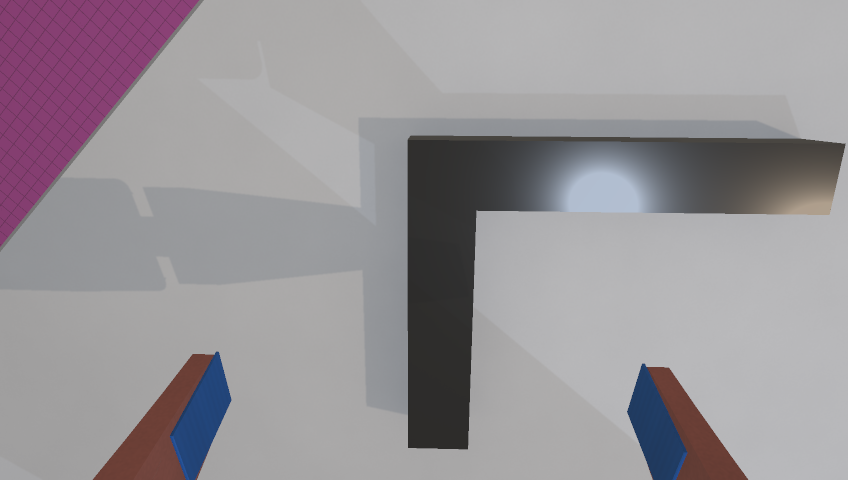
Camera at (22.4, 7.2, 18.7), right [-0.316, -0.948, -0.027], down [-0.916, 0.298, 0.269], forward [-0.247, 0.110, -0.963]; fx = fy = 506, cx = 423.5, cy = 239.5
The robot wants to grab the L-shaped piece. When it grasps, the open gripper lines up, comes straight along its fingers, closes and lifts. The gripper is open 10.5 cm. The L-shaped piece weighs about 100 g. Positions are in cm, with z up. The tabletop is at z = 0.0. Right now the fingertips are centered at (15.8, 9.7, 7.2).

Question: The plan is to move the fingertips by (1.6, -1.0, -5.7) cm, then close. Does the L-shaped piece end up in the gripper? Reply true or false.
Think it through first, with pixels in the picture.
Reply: Open fingertips: (297, 245) and (592, 252)
Their height above the table: 1.4 cm
Way in: clear.
The fingers overlap it by 0.9 cm from their tips.
Width at the pads: 2.2 cm
Once gripped, the pads press on it head-on.
Weight: about 100 g
Center of mass: (537, 238)
The pads can hold that.
Answer: true

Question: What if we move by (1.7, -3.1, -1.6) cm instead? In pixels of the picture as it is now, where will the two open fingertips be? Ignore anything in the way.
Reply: (326, 262) and (713, 272)

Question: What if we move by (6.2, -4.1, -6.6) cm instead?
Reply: (336, 90) and (643, 95)

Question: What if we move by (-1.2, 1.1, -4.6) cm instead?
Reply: (264, 345) and (562, 354)

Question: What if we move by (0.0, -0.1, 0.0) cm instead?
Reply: (227, 375) and (636, 387)

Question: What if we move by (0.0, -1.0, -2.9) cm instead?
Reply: (293, 317) and (632, 326)
